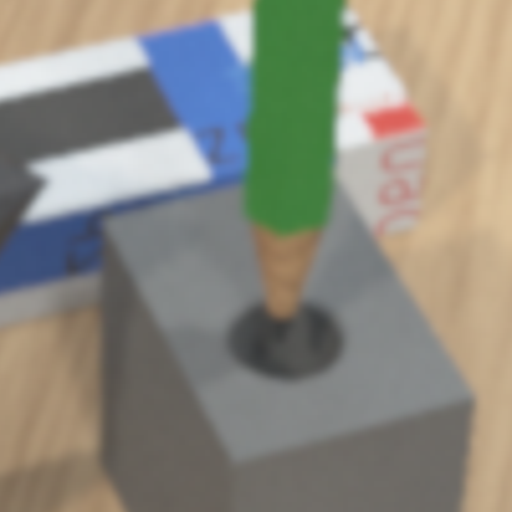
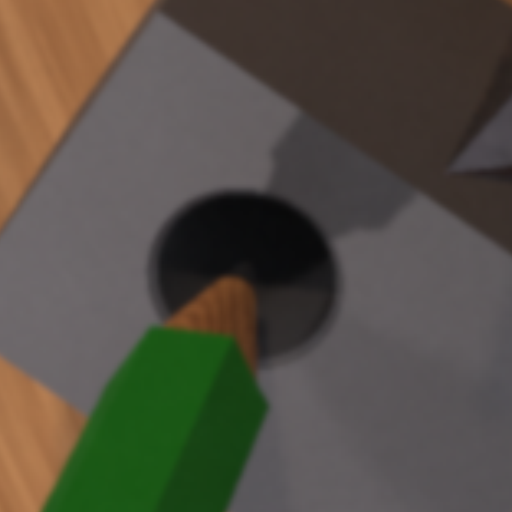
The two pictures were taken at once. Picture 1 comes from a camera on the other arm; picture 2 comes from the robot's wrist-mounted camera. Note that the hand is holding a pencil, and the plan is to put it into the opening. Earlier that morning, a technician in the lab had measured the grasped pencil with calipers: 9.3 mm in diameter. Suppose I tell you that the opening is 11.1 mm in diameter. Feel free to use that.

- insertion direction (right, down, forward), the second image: [0.33, -0.46, 0.83]
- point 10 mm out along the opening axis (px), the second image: [212, 348]
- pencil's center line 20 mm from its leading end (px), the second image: [180, 411]
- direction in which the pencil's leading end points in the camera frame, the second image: [0.33, -0.46, 0.83]
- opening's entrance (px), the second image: [244, 280]
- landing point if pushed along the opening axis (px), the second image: [246, 268]
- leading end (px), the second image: [245, 269]
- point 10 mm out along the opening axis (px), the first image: [290, 262]
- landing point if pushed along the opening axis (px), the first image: [280, 340]
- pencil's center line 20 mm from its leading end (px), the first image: [289, 188]
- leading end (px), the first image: [280, 339]
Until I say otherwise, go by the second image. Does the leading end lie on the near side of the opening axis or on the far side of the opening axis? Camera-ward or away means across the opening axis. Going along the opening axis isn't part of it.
near side
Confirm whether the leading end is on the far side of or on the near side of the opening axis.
near side
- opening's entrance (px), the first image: [286, 336]
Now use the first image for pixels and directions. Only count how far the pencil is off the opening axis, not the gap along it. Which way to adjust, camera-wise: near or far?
Far.
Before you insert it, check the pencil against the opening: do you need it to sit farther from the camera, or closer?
Farther
